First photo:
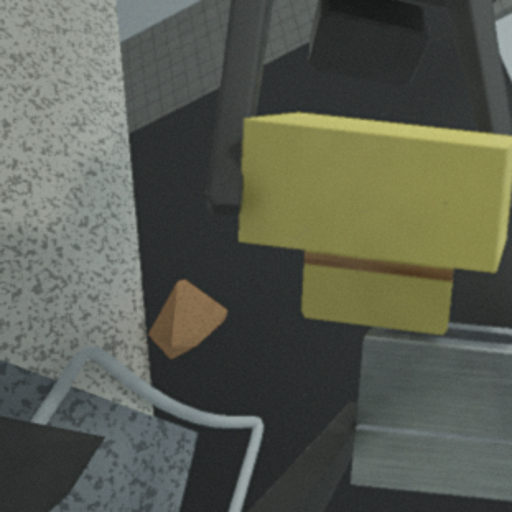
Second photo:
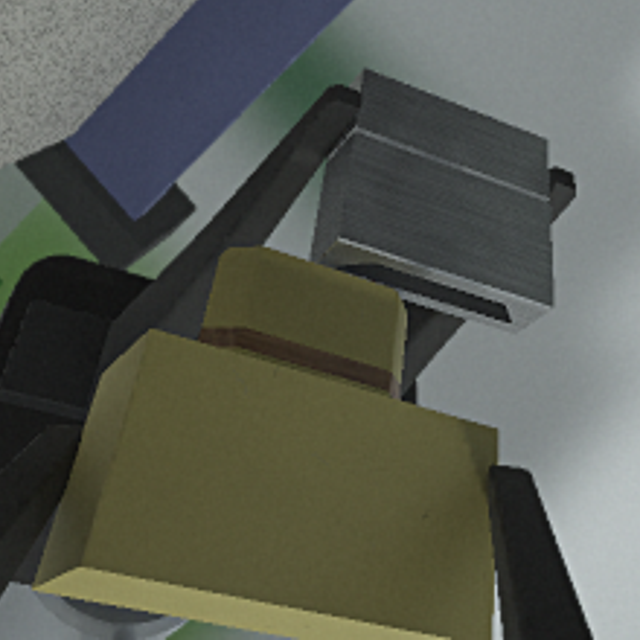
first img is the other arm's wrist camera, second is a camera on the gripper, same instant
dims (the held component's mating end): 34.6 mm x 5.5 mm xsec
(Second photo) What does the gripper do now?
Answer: Swing the held component's back end 3° closer to the camera, pivoting on its leading end. Turn it 2° counterclockwise, as seen from its back end. Shift the held component 18.3 mm right and 6.1 mm farther from the camera. Then slide it straight in.

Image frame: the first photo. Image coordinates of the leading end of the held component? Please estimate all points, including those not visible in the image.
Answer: (377, 320)

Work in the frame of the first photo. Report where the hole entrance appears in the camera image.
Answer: (457, 334)

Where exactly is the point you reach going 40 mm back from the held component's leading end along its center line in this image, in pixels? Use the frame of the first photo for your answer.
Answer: (390, 155)

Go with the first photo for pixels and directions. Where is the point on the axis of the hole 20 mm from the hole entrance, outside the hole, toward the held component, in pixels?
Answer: (466, 253)

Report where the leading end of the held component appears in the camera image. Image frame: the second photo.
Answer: (325, 273)

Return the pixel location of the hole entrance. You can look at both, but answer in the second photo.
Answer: (432, 290)

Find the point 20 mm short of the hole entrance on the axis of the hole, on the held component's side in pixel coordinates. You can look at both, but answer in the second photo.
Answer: (425, 414)

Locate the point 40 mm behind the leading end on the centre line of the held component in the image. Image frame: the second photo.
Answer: (275, 562)

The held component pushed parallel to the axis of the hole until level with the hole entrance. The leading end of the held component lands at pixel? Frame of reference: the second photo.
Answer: (326, 262)

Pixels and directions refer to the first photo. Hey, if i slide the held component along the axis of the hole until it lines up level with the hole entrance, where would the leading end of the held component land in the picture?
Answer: (376, 329)

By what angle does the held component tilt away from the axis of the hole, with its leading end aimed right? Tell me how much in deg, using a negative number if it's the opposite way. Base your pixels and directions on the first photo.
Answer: 0

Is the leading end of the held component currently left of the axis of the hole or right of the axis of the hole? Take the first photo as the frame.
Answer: Left

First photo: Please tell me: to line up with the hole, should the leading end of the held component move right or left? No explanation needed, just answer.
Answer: Right
